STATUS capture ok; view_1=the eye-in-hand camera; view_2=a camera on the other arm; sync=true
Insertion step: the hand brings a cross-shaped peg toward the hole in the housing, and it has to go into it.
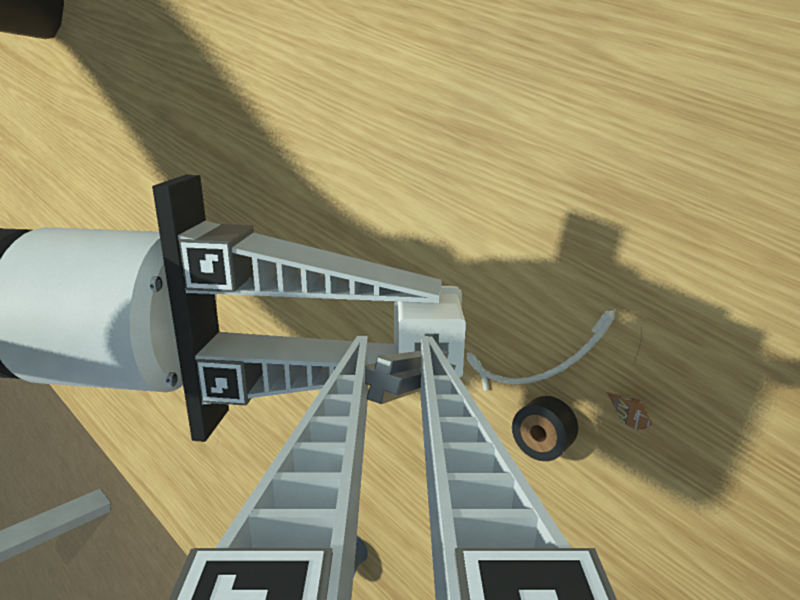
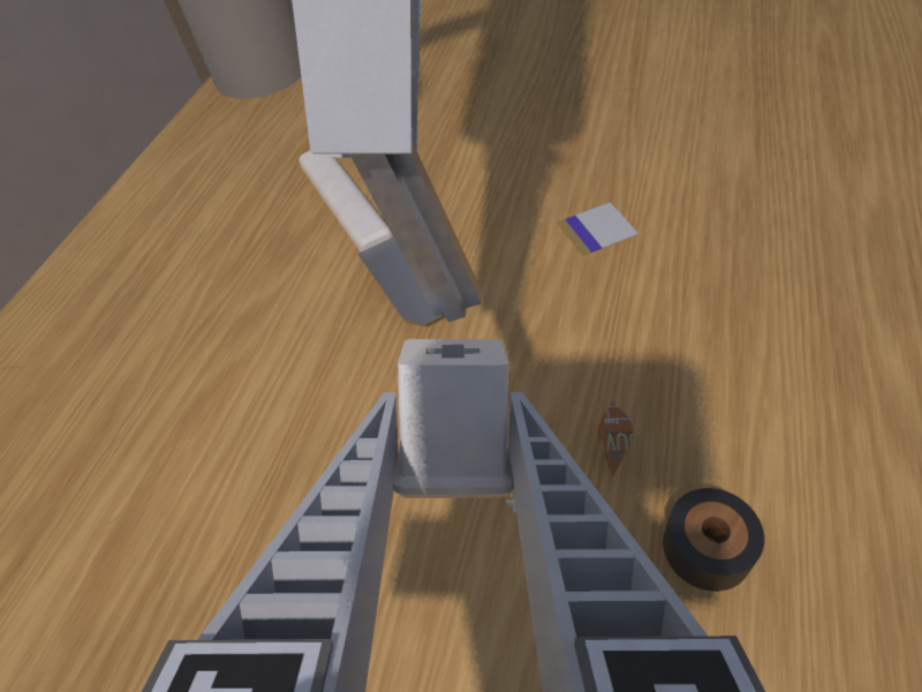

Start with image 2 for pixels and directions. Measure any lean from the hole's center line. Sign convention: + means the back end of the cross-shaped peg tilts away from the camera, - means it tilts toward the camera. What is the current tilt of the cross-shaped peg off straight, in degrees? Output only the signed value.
-22
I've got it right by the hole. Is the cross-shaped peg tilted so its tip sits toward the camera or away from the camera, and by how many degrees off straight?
Tip away from the camera, 22°
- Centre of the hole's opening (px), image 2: (453, 350)
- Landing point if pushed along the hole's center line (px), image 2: (459, 348)
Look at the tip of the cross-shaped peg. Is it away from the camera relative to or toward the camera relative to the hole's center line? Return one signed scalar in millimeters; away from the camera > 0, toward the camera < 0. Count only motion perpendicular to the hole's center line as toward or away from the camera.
+1.8
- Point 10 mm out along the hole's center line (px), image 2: (452, 300)
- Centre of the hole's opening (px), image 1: (431, 349)
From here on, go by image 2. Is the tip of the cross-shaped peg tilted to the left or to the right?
The tip is tilted to the right.
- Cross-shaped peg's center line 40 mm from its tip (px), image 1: (392, 377)
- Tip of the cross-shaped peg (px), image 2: (459, 306)
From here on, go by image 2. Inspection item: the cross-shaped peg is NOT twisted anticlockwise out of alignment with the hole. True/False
True
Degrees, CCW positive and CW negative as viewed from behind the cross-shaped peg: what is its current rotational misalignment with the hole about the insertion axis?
-12°
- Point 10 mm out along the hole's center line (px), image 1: (433, 364)
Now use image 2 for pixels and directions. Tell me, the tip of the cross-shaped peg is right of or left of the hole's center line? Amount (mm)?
Right, 1.3 mm
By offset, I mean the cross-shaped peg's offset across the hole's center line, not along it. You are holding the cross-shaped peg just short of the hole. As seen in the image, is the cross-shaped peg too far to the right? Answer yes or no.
Yes
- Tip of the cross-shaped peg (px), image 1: (439, 366)
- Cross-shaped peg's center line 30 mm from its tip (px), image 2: (390, 166)
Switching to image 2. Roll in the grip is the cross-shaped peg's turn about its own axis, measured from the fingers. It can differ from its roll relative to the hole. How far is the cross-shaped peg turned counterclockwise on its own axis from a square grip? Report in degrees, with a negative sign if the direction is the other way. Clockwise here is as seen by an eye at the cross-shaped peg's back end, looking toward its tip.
-16
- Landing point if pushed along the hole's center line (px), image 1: (437, 352)
